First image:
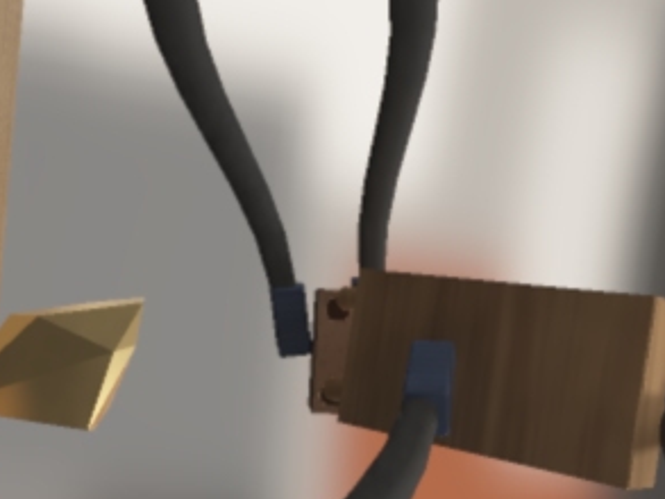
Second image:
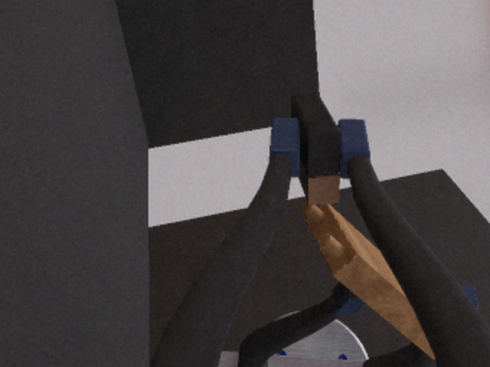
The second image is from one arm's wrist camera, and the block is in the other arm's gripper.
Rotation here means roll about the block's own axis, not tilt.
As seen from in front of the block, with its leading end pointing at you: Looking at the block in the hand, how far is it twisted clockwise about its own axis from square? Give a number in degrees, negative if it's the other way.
-12
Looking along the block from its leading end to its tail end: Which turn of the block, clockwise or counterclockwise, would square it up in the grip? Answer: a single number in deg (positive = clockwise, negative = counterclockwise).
12
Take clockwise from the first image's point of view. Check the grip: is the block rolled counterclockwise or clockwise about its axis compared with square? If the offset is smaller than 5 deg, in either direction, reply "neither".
Clockwise
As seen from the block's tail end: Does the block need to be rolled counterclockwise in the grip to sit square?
Yes
